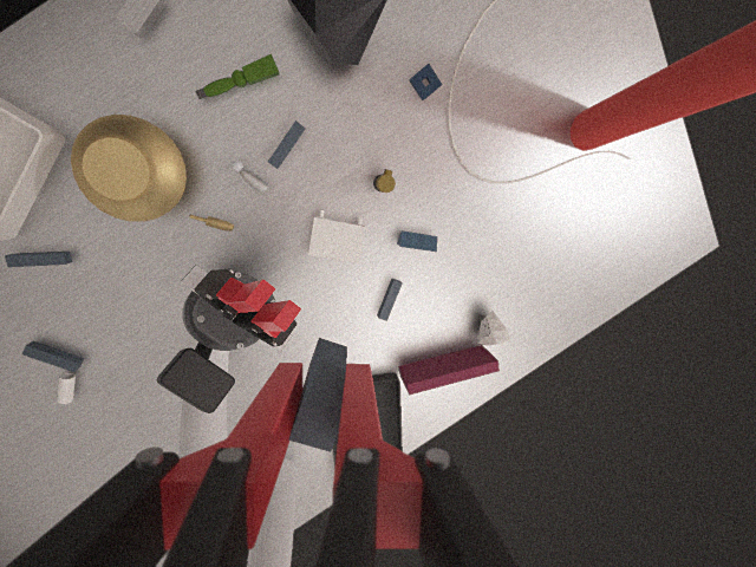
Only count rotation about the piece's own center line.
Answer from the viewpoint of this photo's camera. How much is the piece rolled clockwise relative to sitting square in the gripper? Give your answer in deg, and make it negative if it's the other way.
18.3
